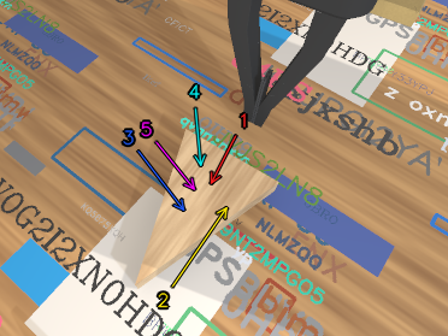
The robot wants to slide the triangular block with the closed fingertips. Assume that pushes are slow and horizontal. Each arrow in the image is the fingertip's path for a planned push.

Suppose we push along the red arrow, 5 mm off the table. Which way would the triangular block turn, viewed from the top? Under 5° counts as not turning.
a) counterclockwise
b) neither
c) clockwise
b
